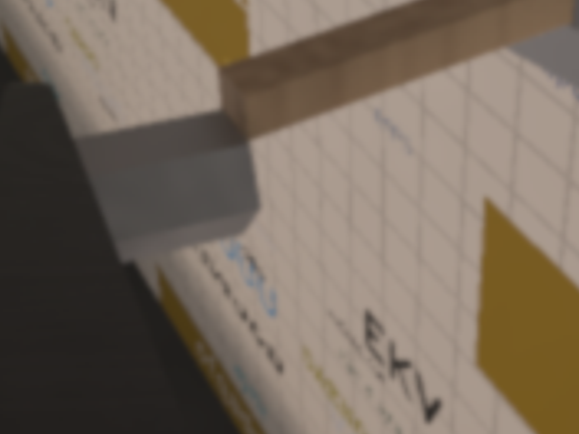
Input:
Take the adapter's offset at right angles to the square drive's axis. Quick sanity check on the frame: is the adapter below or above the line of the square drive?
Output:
Below
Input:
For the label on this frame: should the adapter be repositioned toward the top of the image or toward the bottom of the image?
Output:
Top
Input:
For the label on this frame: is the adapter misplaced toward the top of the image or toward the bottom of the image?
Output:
Bottom
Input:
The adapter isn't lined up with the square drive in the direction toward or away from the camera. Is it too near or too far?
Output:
Too far
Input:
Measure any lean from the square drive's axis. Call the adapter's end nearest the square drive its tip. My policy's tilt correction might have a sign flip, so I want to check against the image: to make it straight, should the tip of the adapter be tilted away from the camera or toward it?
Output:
The tip should be tilted toward the camera.
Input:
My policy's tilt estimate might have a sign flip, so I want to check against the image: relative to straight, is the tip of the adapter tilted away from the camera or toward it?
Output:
The tip is tilted away from the camera.
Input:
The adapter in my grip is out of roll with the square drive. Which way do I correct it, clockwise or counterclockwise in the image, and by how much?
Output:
Counterclockwise, by 30°.
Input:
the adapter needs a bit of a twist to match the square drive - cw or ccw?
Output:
ccw
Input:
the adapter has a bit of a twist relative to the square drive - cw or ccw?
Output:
cw
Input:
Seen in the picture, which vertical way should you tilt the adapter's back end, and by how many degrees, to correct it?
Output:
Down, 8°
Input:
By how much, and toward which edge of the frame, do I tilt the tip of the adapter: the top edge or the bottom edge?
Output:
8° toward the top edge
